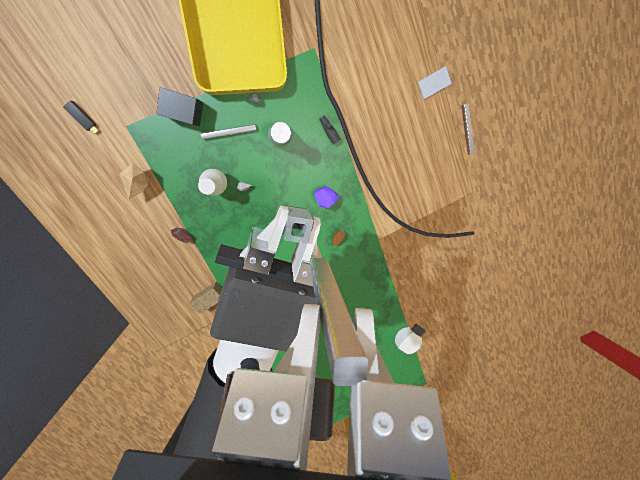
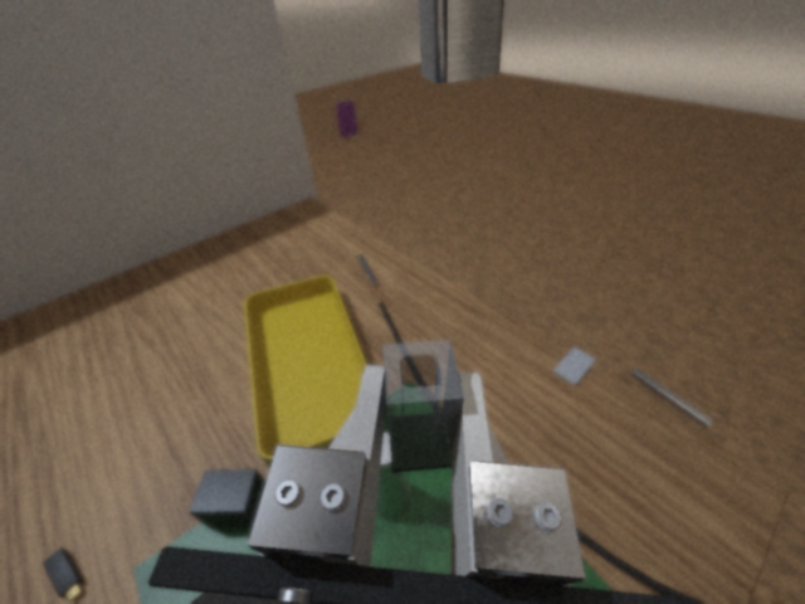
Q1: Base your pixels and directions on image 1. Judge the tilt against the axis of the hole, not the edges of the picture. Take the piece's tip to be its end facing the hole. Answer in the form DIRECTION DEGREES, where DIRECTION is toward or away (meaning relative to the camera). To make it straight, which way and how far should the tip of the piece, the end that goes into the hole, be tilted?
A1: toward 4
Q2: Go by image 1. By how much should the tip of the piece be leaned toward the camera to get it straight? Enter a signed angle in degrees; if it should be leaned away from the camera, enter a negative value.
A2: 4°
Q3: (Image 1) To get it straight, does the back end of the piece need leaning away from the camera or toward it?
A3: Away from the camera
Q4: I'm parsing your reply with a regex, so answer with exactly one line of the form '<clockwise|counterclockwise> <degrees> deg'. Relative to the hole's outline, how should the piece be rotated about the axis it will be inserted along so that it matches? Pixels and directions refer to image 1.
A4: clockwise 8 deg
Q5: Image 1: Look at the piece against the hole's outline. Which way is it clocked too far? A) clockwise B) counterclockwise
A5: B
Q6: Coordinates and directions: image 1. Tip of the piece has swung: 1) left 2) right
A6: 2
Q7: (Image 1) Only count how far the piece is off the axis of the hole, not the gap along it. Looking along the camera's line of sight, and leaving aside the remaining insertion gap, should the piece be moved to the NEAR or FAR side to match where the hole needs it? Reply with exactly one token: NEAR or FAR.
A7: NEAR
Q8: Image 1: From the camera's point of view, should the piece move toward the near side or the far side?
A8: Toward the near side.
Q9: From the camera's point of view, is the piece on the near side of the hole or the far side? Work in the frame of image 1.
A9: The far side.
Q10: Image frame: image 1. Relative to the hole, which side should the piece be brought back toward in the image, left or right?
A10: Left
